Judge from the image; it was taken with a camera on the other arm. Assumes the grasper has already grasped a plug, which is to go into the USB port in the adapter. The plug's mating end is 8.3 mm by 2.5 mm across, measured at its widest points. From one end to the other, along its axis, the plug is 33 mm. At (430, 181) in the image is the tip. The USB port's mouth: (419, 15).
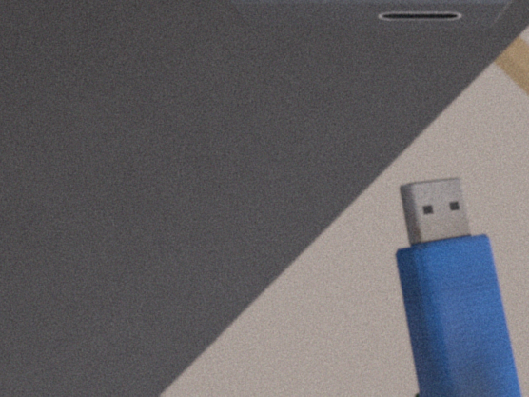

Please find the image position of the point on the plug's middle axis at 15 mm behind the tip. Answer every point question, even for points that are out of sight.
(454, 312)
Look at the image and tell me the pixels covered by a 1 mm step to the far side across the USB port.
2.0
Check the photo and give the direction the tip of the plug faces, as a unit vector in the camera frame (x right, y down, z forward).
[-0.17, -0.96, 0.21]
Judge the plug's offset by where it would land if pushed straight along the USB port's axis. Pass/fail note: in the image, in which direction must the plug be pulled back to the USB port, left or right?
Left
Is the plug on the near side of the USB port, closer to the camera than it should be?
No
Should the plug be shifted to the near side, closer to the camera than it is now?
Yes
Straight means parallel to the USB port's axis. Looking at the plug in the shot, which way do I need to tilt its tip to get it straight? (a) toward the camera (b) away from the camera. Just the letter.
a
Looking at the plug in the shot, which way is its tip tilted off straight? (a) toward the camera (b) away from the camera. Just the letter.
b
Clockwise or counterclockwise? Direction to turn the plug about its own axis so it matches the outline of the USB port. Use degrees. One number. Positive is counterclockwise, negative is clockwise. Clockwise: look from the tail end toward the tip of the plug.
28
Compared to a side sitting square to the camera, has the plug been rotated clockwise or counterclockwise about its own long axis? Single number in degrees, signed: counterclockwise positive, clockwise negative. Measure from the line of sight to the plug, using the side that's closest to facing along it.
-33
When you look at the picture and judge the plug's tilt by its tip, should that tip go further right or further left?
The tip should go further right.
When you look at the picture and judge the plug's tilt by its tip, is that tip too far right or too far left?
The tip is too far left.
